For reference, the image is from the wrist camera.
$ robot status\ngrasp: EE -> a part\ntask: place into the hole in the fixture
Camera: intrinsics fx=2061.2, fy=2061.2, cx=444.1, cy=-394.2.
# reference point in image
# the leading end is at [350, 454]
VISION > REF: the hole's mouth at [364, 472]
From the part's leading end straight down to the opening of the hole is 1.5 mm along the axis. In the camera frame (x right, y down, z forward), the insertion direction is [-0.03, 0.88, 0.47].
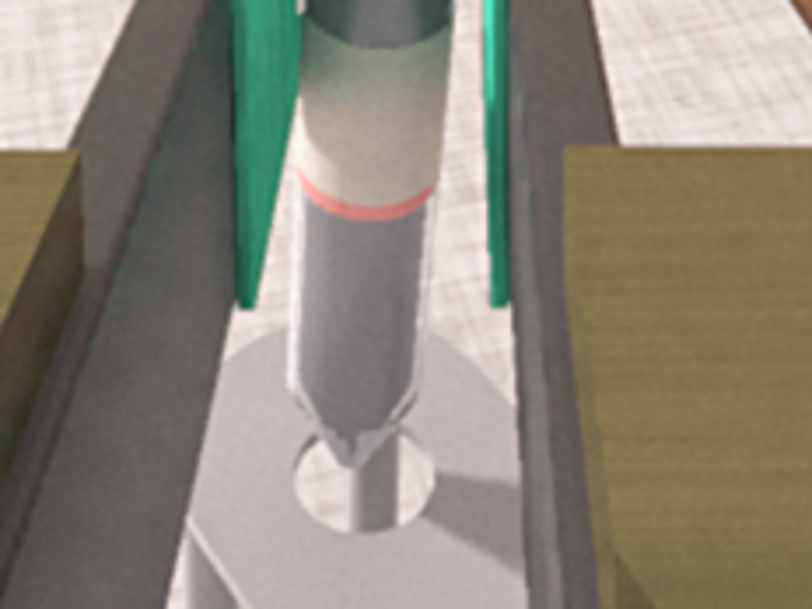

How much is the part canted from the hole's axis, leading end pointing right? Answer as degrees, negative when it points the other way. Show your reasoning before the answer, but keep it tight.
Leading end at [350, 454]
30 mm back along its center line: [366, 198]
If it were straight, that would be at [352, 186]
The difference has a component of 14.1 px right
At about 13.09 px/mm, that's 14.1 / 13.09 = 1.1 mm
Its top leans asin(1.1 / 30) = 2° that way, so its leading end points left
So: -2
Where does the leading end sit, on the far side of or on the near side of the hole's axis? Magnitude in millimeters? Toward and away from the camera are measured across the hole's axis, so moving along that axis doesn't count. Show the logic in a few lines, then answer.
Leading end at [350, 454], hole at [364, 472]
Gap along the axis ≈ 1.5 mm
Pushed straight in, it lands at [350, 466]
Its miss has a component of 6.0 px to the far side
Scale that way ≈ 10.05 px/mm
Offset = 6.0 / 10.05 = 0.6 mm
So: 0.6 mm to the far side
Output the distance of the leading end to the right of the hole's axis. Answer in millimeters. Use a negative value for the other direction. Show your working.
Leading end at [350, 454], hole at [364, 472]
Gap along the axis ≈ 1.5 mm
Pushed straight in, it lands at [350, 466]
Its miss has a component of 14.3 px left
Scale that way ≈ 11.94 px/mm
Offset = 14.3 / 11.94 = 1.2 mm
So: -1.2
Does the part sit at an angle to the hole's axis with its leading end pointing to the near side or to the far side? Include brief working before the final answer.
Leading end at [350, 454]
30 mm back along its center line: [366, 198]
If it were straight, that would be at [352, 186]
The difference has a component of 11.3 px to the near side
At about 9.47 px/mm, that's 11.3 / 9.47 = 1.2 mm
Its top leans asin(1.2 / 30) = 2° that way, so its leading end points to the far side
So: far side
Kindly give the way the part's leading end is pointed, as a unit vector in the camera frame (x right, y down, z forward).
[-0.07, 0.86, 0.51]
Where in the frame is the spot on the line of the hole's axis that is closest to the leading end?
[364, 460]
